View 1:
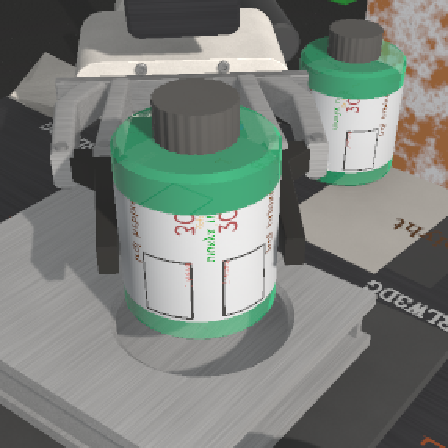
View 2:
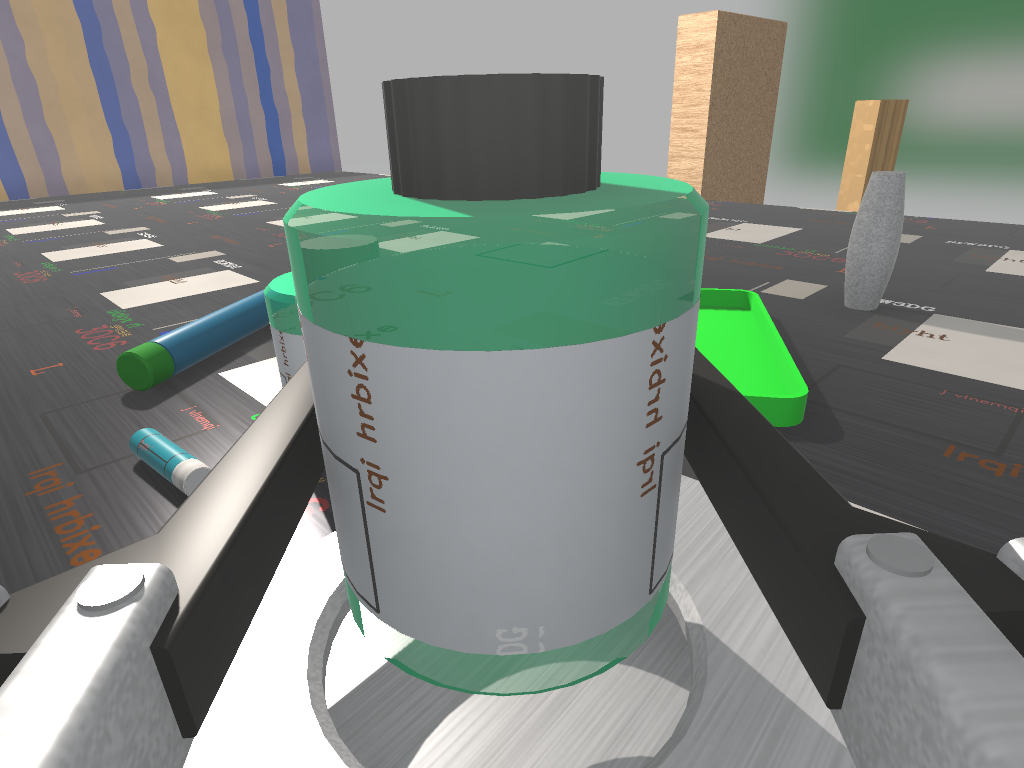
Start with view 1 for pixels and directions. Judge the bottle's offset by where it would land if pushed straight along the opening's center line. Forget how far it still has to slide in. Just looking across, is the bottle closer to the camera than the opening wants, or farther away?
closer

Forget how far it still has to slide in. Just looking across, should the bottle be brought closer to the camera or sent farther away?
farther away

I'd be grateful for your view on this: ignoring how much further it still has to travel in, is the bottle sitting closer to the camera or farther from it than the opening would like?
closer
